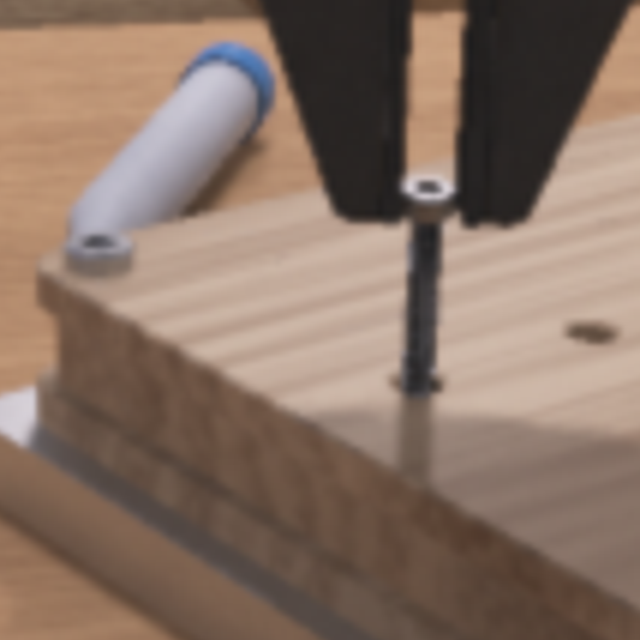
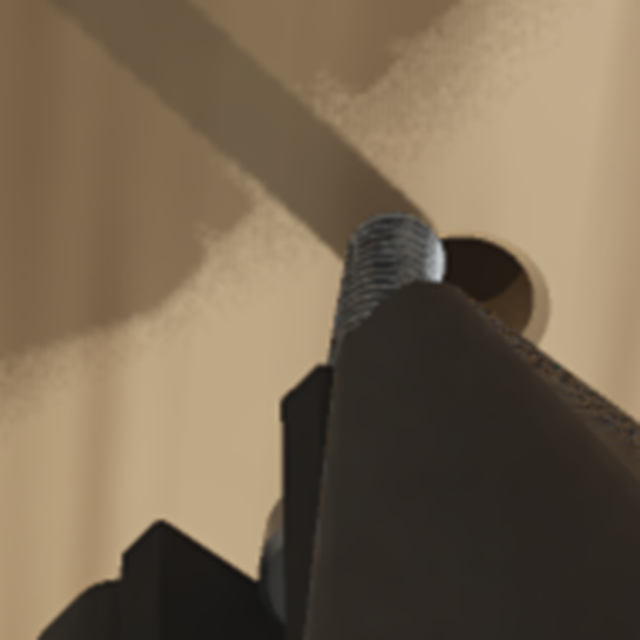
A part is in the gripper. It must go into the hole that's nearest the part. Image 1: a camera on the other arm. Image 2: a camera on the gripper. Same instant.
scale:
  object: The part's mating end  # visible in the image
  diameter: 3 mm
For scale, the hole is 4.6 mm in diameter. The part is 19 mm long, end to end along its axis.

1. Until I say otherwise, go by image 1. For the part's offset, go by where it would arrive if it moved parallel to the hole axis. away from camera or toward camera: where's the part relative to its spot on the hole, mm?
toward camera, 3 mm
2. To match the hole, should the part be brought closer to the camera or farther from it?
Farther
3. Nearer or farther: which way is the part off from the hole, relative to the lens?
Nearer
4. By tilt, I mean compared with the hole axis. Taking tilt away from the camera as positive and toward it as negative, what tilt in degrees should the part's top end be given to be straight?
+6.0°
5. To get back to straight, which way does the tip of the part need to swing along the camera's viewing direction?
Toward the camera
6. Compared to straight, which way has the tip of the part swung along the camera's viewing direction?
Away from the camera
